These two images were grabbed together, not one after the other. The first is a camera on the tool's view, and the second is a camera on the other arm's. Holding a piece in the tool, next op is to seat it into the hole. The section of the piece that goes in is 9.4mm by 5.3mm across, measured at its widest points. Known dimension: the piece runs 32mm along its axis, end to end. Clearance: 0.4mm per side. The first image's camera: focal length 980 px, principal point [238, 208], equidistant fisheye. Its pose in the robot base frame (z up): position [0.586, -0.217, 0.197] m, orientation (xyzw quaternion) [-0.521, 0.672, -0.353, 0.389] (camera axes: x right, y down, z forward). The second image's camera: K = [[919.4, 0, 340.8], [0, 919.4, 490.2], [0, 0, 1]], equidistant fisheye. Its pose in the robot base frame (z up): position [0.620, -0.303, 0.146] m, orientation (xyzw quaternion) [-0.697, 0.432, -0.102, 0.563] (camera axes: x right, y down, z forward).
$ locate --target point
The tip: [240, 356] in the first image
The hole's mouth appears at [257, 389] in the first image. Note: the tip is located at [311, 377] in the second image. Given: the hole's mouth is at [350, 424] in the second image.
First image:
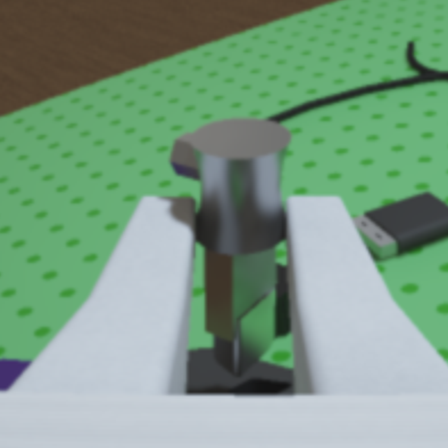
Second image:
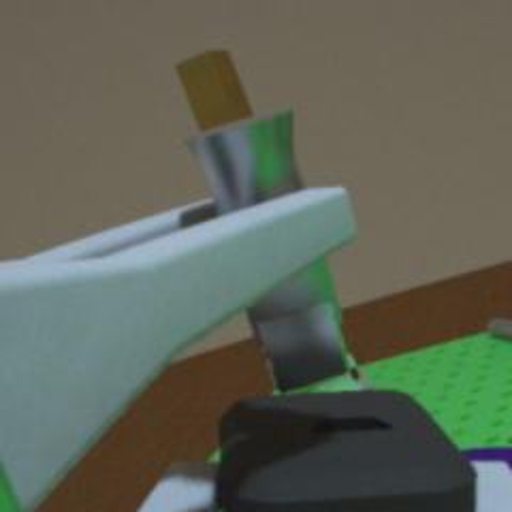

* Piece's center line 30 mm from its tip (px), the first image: [241, 151]
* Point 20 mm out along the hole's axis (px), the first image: [265, 251]
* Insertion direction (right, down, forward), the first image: [-0.05, 0.98, 0.20]
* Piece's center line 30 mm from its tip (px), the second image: [242, 139]
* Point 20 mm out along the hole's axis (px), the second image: [347, 263]
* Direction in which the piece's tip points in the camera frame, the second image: [0.25, 0.85, 0.46]
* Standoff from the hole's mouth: 6.2 mm
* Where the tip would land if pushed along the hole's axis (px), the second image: [313, 426]
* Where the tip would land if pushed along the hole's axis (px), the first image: [238, 399]
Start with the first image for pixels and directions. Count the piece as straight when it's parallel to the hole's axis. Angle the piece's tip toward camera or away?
toward
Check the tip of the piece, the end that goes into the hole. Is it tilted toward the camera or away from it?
Away from it
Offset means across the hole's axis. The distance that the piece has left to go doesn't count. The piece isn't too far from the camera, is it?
No, it isn't.
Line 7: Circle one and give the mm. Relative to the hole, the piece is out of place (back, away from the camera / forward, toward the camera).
Forward, toward the camera, 3.8 mm
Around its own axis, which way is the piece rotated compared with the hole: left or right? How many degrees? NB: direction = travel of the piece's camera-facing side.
Right, 2°
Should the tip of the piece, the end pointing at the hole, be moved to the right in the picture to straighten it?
No
